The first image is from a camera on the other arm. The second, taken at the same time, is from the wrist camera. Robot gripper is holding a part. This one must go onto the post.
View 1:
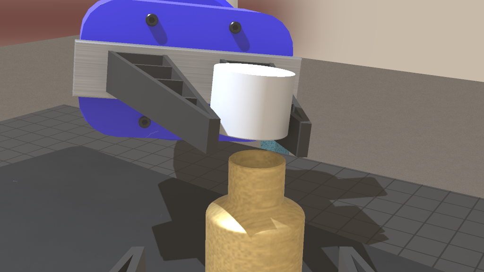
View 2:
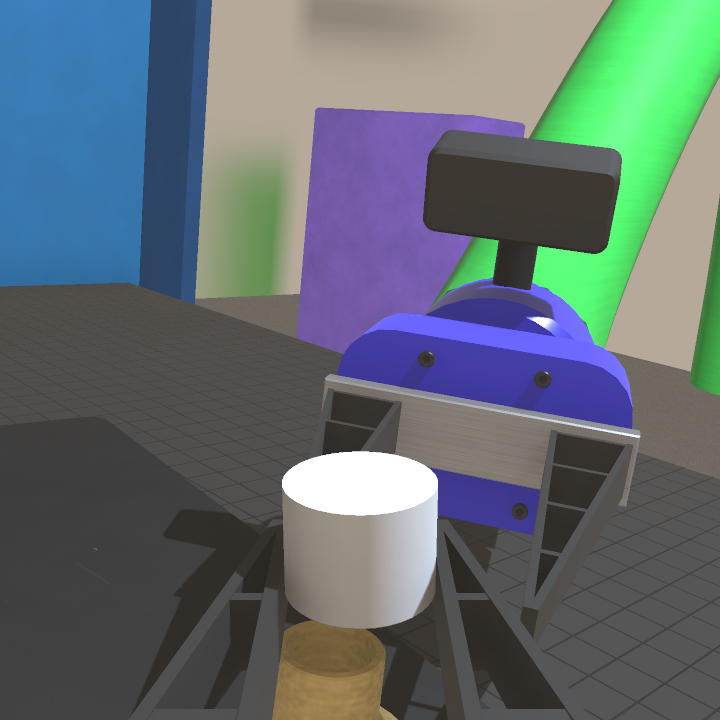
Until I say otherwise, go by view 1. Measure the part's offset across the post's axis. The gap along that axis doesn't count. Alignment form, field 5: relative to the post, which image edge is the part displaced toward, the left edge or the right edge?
Left edge
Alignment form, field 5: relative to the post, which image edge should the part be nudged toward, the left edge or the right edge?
Right edge
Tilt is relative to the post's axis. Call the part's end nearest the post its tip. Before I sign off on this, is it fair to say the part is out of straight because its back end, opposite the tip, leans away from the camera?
Yes
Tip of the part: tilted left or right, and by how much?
Left by 5°
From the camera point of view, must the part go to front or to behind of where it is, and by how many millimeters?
To behind, 2 mm
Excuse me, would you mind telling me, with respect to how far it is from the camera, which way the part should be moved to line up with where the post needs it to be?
Farther from the camera
